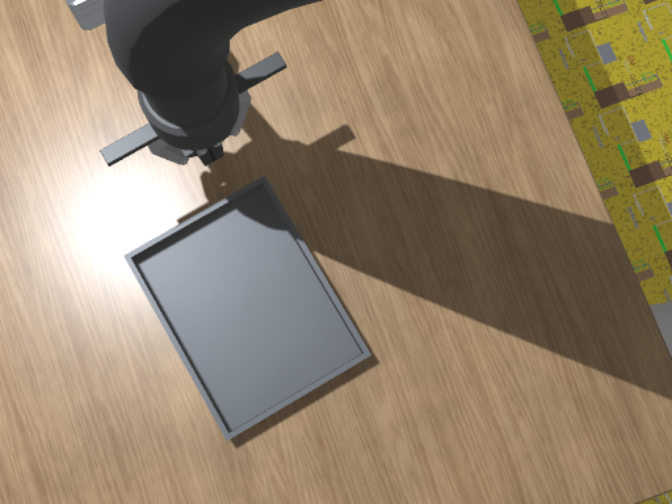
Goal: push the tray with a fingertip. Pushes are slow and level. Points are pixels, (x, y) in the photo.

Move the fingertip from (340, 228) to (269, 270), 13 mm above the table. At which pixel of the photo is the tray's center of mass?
(247, 306)

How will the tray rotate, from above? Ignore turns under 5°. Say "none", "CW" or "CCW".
CCW
